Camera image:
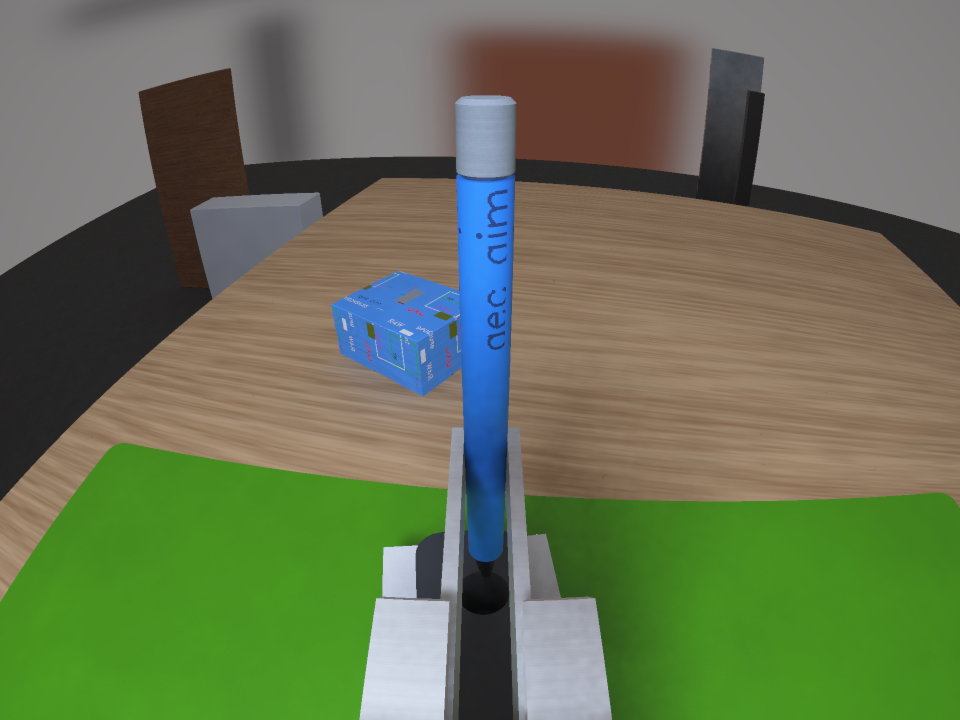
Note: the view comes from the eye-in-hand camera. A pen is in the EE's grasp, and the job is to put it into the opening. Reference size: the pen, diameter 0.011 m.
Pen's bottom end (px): [485, 581]
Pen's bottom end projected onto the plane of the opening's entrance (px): [485, 581]
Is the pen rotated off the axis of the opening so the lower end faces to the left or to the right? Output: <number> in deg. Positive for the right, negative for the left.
-0.7
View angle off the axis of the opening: 29.9°
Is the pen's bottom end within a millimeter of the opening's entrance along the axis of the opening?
Yes
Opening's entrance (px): [483, 592]
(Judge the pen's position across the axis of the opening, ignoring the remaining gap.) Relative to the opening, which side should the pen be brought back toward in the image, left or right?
Left
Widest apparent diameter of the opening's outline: 52 px
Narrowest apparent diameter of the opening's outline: 44 px
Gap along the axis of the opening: 0.2 mm
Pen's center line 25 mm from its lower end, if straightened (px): [484, 540]
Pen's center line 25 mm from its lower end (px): [485, 540]
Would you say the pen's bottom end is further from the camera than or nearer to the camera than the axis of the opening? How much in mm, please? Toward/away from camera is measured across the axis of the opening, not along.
4.4 mm further
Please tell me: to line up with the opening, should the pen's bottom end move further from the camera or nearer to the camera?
Nearer
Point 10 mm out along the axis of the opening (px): [483, 577]
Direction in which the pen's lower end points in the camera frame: [0.00, 0.82, 0.57]
